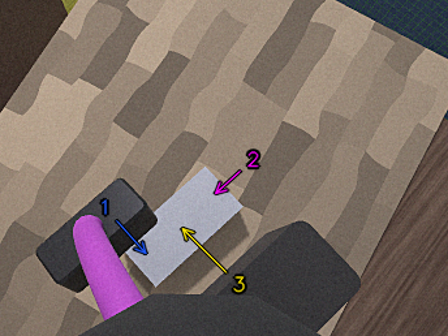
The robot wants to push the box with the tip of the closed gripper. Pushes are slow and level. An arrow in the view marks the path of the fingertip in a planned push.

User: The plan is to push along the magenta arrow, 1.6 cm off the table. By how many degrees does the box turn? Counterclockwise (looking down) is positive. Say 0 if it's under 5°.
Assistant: 0
